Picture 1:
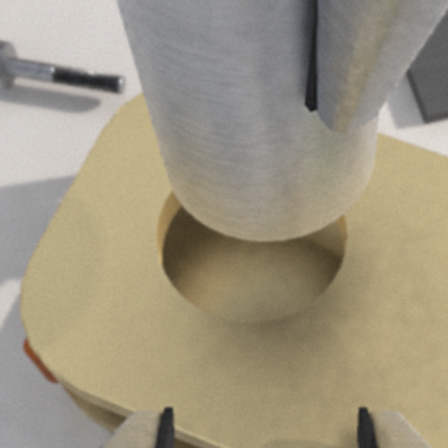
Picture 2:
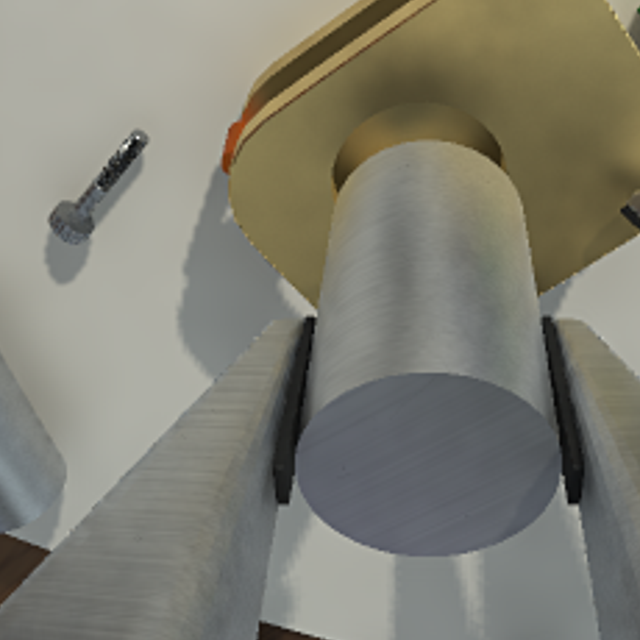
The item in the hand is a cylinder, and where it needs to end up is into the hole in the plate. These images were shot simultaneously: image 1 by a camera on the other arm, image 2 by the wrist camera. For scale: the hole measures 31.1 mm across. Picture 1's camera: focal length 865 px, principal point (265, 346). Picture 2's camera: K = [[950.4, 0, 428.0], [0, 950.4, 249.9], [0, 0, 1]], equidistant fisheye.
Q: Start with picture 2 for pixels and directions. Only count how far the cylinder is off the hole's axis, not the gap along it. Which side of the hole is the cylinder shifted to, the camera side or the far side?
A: The camera side, 3.8 mm.
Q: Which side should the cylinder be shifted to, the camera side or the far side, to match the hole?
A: The far side, 3.8 mm.
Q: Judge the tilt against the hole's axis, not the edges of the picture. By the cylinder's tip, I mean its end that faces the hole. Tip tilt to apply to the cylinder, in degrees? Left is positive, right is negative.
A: +5°
